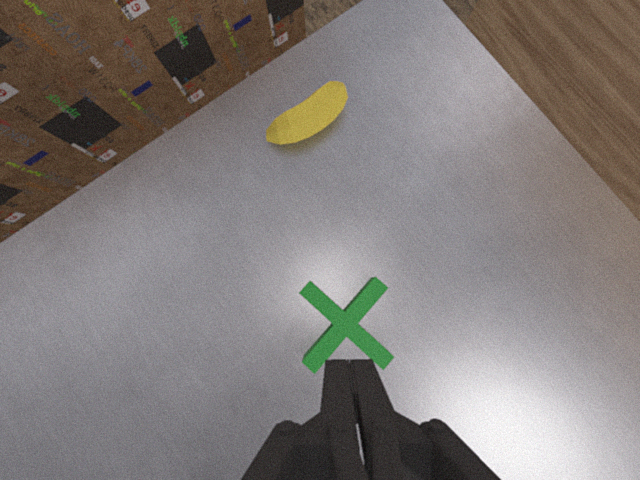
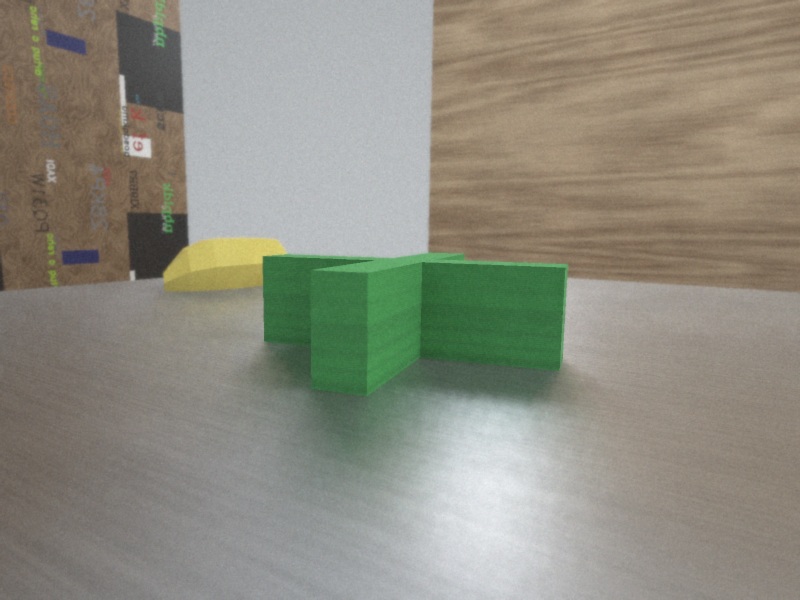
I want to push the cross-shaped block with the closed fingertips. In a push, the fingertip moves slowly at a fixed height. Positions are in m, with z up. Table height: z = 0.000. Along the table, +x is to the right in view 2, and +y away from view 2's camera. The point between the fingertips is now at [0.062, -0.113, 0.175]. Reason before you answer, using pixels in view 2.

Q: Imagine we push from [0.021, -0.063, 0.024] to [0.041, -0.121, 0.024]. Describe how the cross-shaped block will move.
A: Center of mass: [406, 305]
Path: [285, 262] to [311, 277]
Looking along the push, its line passes 0.031 m right of the center of mass.
Pushing on the right turns it counterclockwise.
Answer: It slides, and turns counterclockwise by about 35° (seen from above).
